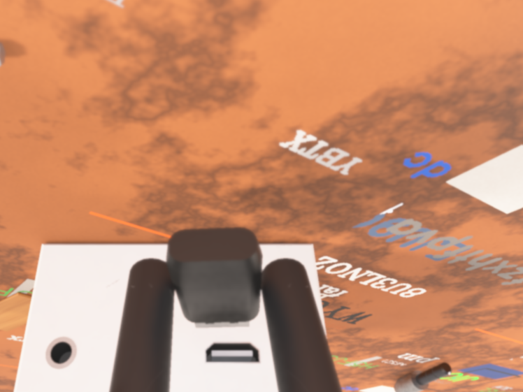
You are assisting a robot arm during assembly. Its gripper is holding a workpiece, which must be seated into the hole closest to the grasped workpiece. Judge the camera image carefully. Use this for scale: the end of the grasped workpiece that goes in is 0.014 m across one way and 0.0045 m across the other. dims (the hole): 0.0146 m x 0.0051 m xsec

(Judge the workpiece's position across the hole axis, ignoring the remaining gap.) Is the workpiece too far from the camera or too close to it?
Too far from the camera, by 4.7 mm.

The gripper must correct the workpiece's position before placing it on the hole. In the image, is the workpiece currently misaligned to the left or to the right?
To the left

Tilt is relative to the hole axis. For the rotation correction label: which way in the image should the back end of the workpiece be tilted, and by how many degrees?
Right, 5°

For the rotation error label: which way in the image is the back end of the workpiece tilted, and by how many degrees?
Left, 5°

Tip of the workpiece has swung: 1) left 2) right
2
